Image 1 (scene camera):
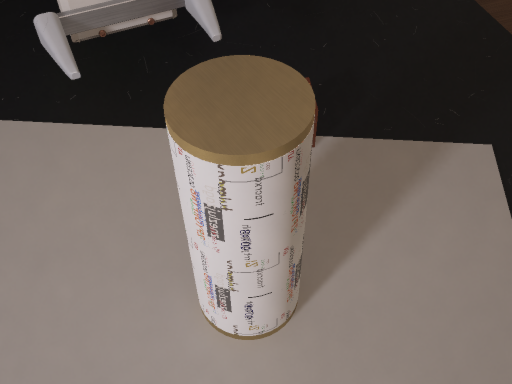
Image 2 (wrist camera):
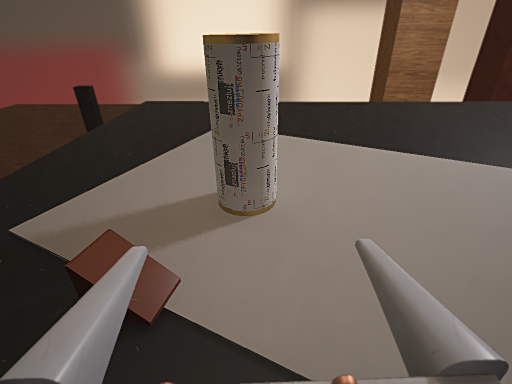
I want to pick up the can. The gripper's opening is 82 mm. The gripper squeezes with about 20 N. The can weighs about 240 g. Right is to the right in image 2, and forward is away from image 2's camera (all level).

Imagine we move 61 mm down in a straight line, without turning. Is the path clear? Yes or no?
No
